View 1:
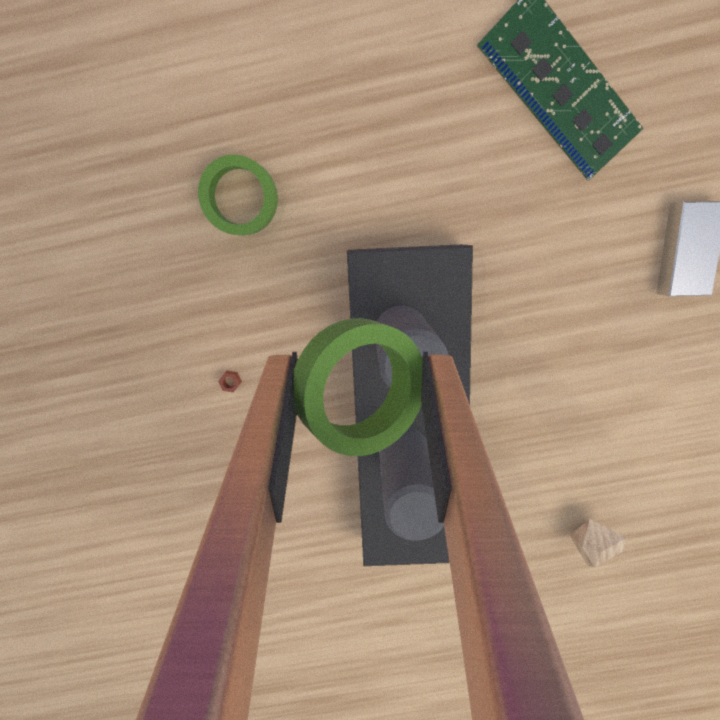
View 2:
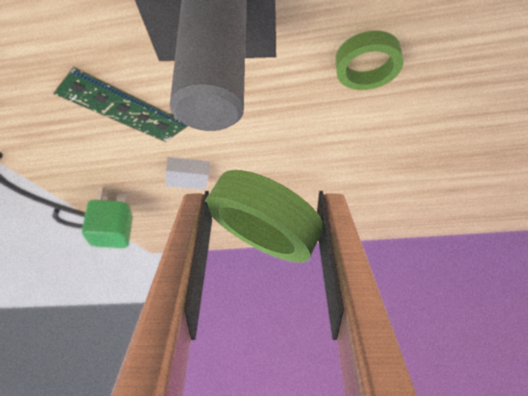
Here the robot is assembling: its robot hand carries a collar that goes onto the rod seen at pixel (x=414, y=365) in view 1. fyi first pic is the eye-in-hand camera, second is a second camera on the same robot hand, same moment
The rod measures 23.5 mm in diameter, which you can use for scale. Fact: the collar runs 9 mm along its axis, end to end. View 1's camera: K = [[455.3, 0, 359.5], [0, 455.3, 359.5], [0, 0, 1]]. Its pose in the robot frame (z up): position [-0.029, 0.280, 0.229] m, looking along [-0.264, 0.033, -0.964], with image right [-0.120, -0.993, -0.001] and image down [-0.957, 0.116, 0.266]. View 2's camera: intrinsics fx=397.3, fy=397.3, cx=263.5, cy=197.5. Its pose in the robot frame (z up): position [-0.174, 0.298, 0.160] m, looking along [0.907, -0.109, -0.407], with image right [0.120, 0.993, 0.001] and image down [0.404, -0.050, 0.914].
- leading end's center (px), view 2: (270, 204)
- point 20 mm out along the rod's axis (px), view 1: (422, 384)

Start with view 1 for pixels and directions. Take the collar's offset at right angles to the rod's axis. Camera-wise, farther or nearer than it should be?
Nearer

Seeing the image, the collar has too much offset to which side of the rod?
The left
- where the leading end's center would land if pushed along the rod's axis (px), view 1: (353, 353)
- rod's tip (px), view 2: (206, 113)
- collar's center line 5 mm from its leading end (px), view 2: (263, 218)
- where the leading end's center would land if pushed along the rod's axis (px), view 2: (270, 121)
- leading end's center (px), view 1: (352, 381)
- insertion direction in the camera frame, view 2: [0.00, -0.91, 0.41]

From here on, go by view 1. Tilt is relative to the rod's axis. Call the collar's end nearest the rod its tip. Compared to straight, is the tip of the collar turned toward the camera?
Yes
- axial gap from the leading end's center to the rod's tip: 30 mm

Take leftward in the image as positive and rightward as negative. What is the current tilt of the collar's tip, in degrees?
27°
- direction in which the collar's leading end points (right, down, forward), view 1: [-0.46, -0.24, 0.86]
